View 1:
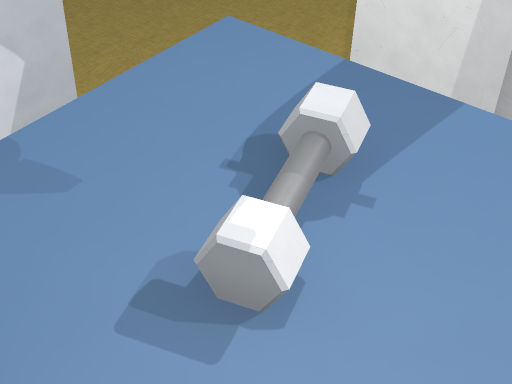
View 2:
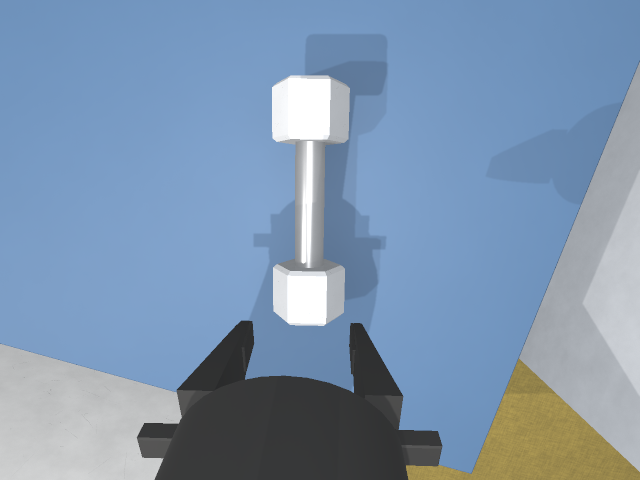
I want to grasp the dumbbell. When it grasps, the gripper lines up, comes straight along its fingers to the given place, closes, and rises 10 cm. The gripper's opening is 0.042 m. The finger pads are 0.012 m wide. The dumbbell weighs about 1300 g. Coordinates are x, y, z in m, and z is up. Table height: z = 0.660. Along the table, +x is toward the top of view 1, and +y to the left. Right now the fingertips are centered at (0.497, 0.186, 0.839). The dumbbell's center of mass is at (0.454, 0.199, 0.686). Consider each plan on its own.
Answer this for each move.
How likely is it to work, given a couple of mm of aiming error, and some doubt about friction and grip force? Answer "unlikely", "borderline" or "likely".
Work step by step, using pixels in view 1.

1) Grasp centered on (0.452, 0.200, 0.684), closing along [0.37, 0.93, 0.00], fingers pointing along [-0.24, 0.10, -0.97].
Open fingertips: (263, 180) and (321, 195)
Their height above the table: 0.024 m
Way in: clear.
The fingers overlap it by 0.016 m from their tips.
Width at the pads: 0.023 m
Once gripped, the pads press on it head-on.
Weight: about 1300 g
Center of mass: (292, 184)
The pads can hold that.
Answer: likely

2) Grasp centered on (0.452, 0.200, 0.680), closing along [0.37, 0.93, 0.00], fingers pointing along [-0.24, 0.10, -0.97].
Open fingertips: (263, 185) and (321, 200)
Their height above the table: 0.020 m
Way in: clear.
The fingers overlap it by 0.020 m from their tips.
Width at the pads: 0.023 m
Once gripped, the pads press on it head-on.
Weight: about 1300 g
Center of mass: (292, 184)
The pads can hold that.
Answer: likely
